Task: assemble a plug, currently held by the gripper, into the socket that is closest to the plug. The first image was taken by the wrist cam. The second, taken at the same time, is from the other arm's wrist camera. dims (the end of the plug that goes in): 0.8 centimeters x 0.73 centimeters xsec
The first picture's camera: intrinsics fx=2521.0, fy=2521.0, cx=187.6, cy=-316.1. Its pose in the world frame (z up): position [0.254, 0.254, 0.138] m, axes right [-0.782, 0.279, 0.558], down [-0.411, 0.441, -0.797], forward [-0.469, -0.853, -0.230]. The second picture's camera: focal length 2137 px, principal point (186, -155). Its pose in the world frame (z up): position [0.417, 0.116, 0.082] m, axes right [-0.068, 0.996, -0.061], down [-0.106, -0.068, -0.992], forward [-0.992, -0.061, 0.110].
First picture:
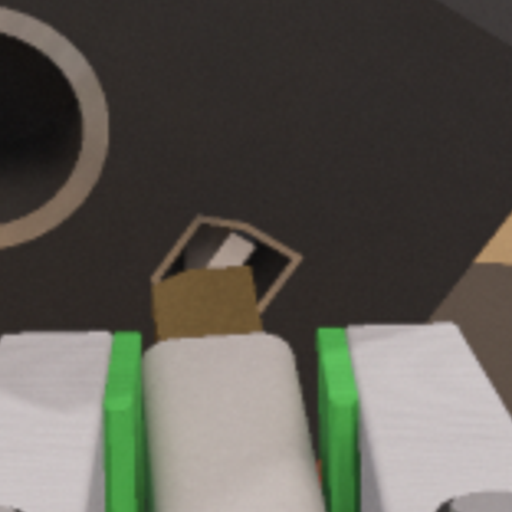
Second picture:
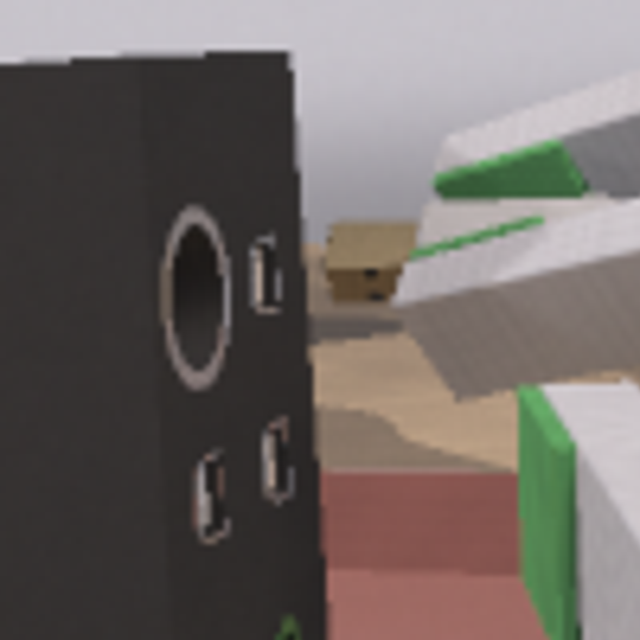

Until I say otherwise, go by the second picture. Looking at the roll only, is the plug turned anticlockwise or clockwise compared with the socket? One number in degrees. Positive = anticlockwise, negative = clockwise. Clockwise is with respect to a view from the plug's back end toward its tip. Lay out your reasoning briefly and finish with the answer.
Across its tip, its midline runs from (326, 241) to (338, 291)
Matched to the socket, that would run from (330, 234) to (334, 299)
So it's rolled about 35° anticlockwise
So: 35
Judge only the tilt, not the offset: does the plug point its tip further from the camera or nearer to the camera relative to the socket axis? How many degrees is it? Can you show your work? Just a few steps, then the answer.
If it were straight, the plug would be seen about 71° from end-on
It's seen about 76° from end-on
Its back end leans 76 - 71 = 5° further from the camera, so its tip points nearer to the camera
So: Nearer, 5 degrees
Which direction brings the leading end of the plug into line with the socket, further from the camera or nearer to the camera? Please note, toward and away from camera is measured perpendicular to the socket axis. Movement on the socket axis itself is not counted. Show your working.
The second picture: tip at (332, 266), socket at (264, 276)
The first picture: tip at (201, 312), socket at (221, 274)
Let g be the gap along the axis, d the offset away from the second picture's camera, and s the offset downward in the second picture
s ≈ -1.0 mm
In the second picture it looks 8.5 mm out along the axis: 0.94 g + 0.35 d = 8.5
In the first picture it looks -1.6 mm across the axis (right is positive): 0.73 d - 0.68 s = -1.6
Solving: g = 10.2 mm, d = -3.1 mm
So: Further
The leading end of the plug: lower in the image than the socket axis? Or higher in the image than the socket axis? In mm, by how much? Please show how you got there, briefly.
Tip at (332, 266), socket at (264, 276)
Gap along the axis ≈ 10.2 mm
Pushed straight in, it lands at (255, 268)
Its miss has a component of 7.8 px toward the top of the picture
Scale that way ≈ 8.02 px/mm
Offset = 7.8 / 8.02 = 1.0 mm
So: Higher, 1.0 mm
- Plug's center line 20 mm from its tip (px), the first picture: (227, 481)
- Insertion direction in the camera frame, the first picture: [-0.02, -0.29, 0.96]
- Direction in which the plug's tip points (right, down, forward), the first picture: [-0.08, -0.33, 0.94]
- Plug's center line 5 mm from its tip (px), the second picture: (371, 265)
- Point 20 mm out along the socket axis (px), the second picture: (415, 272)
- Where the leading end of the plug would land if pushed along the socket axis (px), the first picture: (198, 244)
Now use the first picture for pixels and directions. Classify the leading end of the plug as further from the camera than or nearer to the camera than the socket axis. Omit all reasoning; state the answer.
Nearer
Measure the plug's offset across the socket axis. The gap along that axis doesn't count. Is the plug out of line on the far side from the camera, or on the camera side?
On the camera side, 2.8 mm.
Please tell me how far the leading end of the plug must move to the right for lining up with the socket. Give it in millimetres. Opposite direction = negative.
1.7
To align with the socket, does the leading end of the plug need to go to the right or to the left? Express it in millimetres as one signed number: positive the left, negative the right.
-1.7
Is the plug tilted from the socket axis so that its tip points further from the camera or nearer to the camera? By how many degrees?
Nearer, 3 degrees
